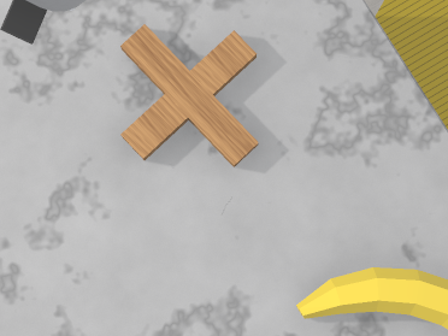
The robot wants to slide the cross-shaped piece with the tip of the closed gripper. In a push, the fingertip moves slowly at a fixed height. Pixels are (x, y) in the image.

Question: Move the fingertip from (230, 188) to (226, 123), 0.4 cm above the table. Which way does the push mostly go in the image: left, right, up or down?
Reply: up

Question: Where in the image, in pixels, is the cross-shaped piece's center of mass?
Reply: (189, 95)

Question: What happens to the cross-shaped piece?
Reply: It slides, and turns counterclockwise by about 20° (seen from above).
